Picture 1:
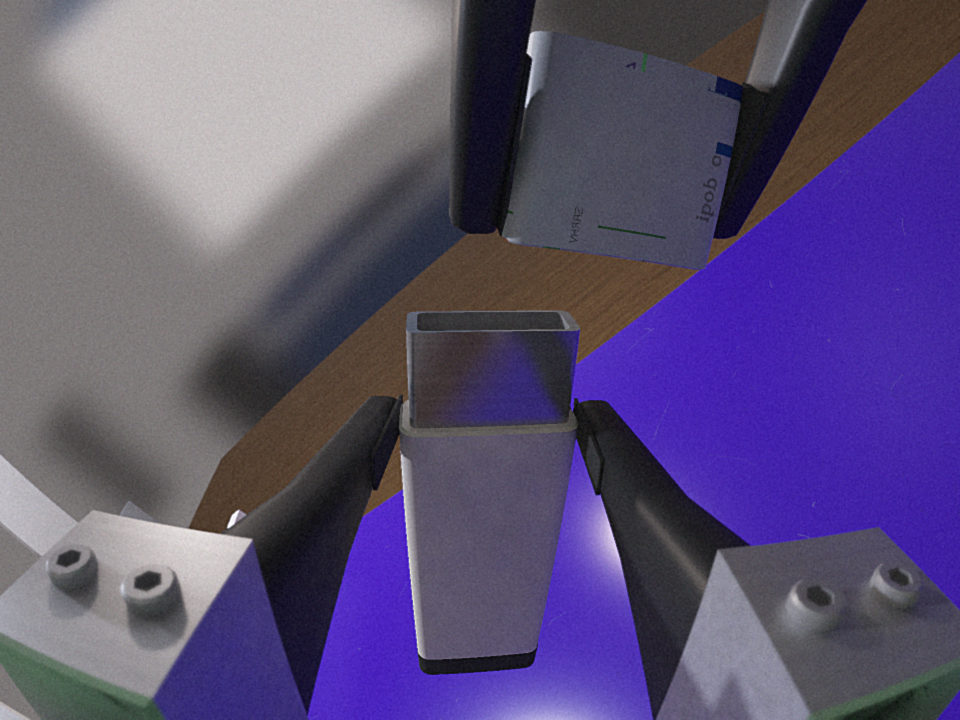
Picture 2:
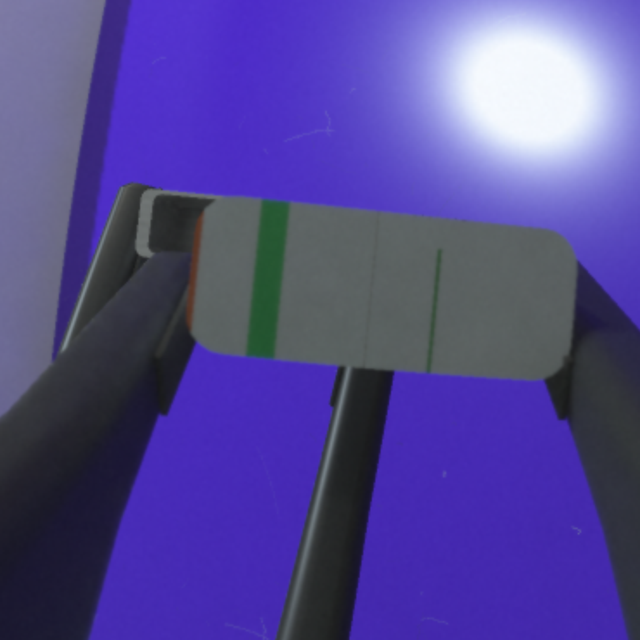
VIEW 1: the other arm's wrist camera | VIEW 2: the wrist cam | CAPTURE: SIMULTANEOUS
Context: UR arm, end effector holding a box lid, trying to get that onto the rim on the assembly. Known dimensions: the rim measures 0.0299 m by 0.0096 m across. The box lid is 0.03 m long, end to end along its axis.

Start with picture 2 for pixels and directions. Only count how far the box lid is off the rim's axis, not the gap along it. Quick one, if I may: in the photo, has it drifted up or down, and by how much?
Down, 8 mm
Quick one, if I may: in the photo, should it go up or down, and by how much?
Up, 8 mm
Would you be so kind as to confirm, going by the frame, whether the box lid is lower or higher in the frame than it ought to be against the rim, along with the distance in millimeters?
Lower, 8 mm
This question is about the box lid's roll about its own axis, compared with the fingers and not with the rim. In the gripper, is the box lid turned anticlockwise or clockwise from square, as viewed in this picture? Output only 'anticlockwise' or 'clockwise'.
clockwise
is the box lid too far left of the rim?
no
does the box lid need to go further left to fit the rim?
yes
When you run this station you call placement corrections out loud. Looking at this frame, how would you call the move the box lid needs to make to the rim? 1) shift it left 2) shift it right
1
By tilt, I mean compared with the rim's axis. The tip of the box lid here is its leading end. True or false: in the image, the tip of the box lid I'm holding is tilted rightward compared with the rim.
False
